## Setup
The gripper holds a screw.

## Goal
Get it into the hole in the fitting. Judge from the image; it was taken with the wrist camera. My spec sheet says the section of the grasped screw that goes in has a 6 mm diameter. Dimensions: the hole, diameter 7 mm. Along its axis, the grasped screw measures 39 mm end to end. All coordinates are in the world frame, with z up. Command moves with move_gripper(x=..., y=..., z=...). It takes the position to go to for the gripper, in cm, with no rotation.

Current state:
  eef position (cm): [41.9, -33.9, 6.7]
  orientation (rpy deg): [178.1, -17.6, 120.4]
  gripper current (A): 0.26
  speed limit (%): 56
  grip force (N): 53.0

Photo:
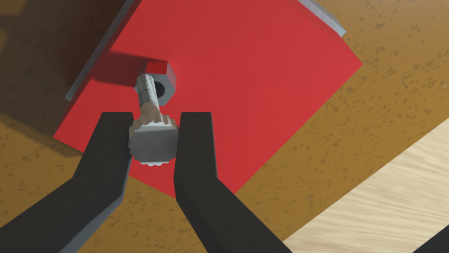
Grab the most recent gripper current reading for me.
0.26 A
